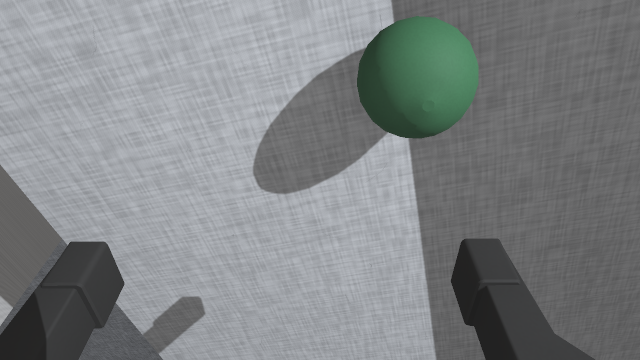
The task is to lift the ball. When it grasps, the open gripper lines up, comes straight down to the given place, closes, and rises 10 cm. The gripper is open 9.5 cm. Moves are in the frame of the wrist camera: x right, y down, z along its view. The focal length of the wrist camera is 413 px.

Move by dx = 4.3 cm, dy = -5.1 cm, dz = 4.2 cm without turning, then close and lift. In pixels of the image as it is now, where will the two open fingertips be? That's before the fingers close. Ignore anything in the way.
(284, 109) and (532, 106)

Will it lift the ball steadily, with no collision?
Yes
